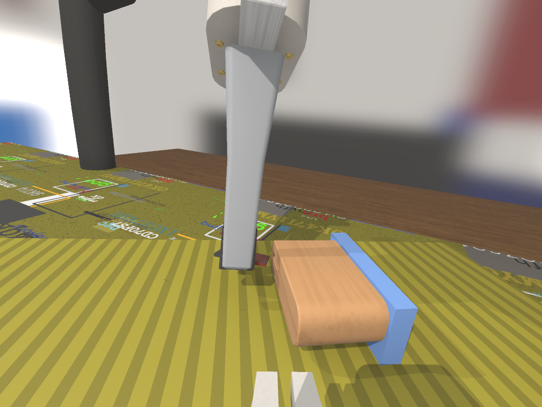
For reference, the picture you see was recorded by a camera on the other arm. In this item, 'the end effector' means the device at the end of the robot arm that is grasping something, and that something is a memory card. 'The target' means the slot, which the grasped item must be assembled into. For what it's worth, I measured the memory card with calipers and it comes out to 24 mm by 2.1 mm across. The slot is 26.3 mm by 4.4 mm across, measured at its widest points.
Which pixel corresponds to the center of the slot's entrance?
(276, 263)
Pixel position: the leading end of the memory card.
(267, 260)
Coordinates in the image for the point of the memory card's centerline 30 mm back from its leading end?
(222, 251)
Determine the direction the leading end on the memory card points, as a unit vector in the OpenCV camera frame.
[0.98, 0.18, -0.08]
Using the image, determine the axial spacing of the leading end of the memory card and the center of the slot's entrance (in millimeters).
5 mm
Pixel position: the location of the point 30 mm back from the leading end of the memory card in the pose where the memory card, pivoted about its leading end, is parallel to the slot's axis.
(219, 261)
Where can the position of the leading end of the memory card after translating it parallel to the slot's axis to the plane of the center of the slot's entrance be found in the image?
(274, 260)
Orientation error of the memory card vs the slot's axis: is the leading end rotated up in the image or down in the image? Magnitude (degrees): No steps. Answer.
Down, 12°
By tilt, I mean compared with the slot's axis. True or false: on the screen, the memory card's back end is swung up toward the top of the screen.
True
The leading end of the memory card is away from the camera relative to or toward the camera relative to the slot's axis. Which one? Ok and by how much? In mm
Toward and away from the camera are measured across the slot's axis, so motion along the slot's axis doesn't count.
Unclear from this view: probably between 2 mm away and 16 mm away. I'd look again from closer, or from another side.
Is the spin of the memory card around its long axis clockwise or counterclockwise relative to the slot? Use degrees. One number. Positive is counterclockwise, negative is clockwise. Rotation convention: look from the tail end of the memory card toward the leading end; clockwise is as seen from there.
18
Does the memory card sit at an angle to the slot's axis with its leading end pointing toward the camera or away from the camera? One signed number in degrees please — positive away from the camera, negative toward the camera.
-12
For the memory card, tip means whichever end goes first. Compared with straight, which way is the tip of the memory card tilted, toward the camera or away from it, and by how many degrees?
Toward the camera, 12°
